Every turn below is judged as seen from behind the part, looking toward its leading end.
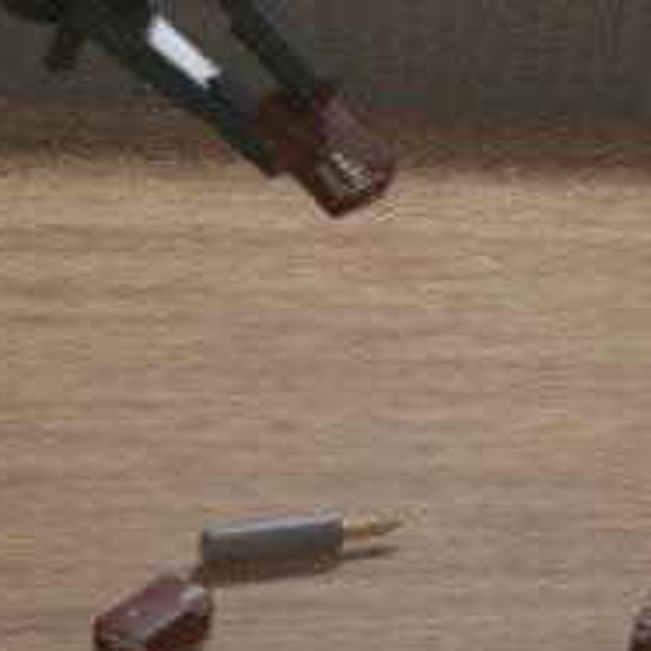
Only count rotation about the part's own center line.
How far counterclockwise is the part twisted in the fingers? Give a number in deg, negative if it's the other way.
-11.9
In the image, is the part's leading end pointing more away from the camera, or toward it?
toward
